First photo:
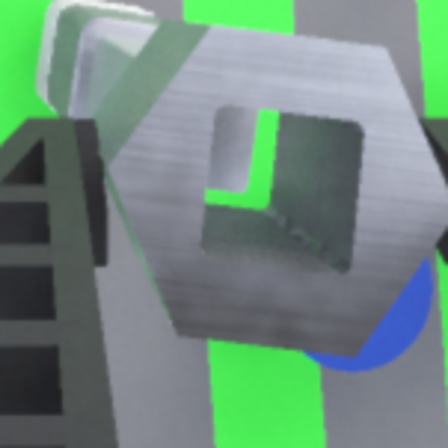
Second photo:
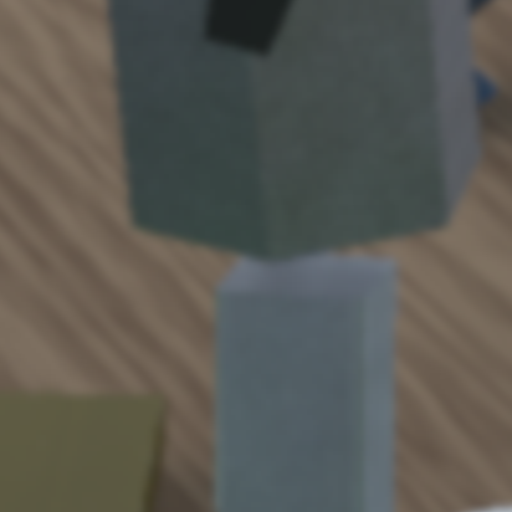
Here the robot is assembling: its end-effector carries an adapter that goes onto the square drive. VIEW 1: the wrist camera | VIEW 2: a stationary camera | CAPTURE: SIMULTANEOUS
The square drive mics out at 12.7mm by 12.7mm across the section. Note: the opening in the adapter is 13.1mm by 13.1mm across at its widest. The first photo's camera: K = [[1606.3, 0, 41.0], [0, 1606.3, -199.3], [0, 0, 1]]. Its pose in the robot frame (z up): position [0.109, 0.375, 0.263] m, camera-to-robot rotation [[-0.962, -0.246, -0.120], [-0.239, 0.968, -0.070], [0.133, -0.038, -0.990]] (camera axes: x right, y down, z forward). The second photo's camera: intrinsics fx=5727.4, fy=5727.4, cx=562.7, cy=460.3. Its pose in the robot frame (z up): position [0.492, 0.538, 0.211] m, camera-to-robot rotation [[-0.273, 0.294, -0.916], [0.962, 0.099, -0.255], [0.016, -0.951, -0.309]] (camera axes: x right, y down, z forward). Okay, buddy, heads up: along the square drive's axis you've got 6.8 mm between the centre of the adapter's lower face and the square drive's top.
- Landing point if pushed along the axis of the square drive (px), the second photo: x=307, y=274
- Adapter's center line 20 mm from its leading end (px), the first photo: x=243, y=162
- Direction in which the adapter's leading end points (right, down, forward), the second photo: [0.07, 0.91, 0.41]
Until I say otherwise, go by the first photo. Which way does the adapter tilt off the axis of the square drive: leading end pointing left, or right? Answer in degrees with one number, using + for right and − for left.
6
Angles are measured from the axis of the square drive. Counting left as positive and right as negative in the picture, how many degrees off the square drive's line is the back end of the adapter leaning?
6°
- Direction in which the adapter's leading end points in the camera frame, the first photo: [-0.02, 0.12, 0.99]
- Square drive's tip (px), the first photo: x=202, y=133
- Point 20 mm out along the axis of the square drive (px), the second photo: x=307, y=39
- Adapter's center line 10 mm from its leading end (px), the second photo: x=297, y=81
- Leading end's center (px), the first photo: x=217, y=144
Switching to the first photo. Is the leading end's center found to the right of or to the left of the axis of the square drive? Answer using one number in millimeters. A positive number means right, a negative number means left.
0.0
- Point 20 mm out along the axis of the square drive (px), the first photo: x=247, y=164
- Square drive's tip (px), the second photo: x=306, y=274
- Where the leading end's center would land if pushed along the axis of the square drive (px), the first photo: x=202, y=134
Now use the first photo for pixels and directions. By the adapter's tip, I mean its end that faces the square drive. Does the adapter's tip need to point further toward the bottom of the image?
No
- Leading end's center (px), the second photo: x=308, y=194
